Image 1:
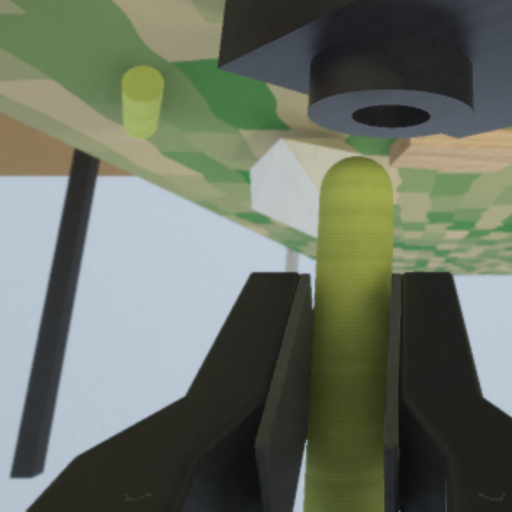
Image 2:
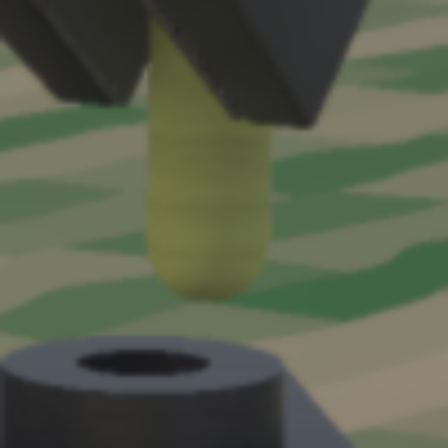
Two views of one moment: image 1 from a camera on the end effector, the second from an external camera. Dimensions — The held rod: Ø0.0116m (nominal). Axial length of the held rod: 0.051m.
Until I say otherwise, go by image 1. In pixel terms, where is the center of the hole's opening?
[391, 116]
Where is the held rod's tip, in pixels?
[357, 157]
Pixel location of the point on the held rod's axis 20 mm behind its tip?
[353, 288]
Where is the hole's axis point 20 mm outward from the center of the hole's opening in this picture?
[389, 245]
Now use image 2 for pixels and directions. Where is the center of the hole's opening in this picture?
[143, 362]
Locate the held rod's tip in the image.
[206, 300]
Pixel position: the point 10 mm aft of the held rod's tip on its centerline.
[208, 193]
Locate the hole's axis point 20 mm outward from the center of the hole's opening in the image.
[147, 149]
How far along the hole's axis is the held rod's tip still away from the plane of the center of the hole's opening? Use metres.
0.006 m
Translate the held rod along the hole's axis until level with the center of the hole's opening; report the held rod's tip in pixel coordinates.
[205, 365]
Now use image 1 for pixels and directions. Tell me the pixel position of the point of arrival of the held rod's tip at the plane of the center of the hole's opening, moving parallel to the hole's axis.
[358, 121]
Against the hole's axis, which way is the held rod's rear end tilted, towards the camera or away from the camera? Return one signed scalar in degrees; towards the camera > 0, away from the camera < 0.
0
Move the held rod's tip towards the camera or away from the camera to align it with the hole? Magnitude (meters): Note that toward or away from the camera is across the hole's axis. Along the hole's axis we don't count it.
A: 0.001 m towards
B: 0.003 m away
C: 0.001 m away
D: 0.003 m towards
D
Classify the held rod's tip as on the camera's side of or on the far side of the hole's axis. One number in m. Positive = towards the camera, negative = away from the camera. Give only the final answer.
-0.003
